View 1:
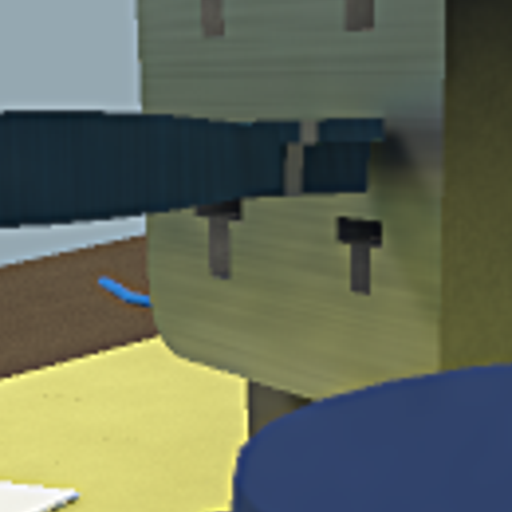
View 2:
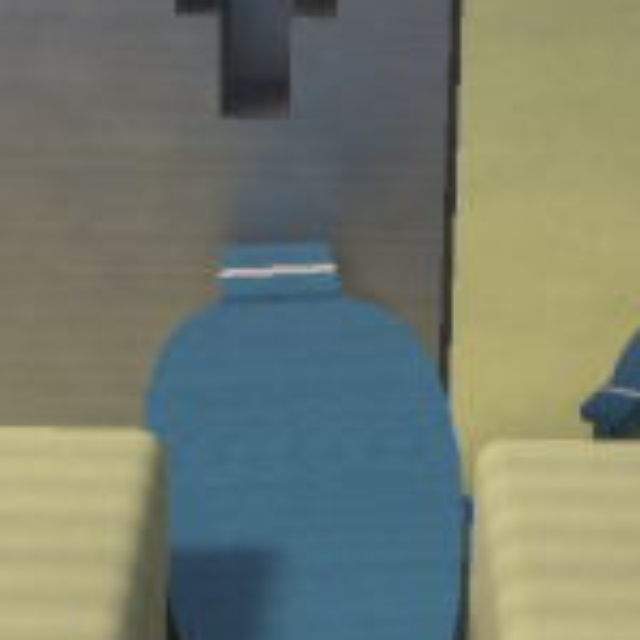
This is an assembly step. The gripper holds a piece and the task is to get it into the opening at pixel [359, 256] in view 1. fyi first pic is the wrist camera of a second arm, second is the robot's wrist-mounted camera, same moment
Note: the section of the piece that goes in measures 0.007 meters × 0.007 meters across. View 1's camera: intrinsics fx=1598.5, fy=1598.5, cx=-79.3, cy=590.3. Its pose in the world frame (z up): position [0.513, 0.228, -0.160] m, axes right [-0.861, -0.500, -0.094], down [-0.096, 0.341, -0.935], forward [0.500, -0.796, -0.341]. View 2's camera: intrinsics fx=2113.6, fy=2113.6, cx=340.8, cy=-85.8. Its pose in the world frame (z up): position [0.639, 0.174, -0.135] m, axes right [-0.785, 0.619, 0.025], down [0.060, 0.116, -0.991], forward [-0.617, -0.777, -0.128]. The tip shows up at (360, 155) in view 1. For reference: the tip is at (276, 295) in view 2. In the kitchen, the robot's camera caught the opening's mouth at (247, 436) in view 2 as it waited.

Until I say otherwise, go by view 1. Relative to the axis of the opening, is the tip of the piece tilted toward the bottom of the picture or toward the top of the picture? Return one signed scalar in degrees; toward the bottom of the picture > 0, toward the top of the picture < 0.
5
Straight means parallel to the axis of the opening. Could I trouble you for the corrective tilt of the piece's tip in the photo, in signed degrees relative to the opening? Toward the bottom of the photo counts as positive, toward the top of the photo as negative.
-5°
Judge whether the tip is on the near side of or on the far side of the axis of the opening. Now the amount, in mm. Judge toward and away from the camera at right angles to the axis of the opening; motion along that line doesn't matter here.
3.4 mm to the near side
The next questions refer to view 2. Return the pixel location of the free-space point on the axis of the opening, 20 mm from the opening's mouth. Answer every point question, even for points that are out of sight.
(232, 566)
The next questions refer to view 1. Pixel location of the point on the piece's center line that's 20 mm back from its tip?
(188, 162)
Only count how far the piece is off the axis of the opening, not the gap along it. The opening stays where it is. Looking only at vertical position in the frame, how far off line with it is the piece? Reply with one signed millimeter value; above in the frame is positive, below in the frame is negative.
+9.7 mm
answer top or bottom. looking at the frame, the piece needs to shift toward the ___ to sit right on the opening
bottom
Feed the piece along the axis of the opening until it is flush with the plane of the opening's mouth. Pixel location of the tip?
(370, 154)
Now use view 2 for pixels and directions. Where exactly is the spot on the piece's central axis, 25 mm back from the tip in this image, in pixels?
(287, 397)
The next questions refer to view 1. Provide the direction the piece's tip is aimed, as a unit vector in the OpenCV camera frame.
[0.91, -0.14, 0.39]
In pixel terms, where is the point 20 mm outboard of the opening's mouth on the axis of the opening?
(187, 285)
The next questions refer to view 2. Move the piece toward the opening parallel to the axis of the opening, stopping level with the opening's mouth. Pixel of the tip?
(277, 289)
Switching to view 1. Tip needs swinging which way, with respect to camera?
Toward the camera.
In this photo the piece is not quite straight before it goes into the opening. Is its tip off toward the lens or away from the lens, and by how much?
Away from the lens, 4°
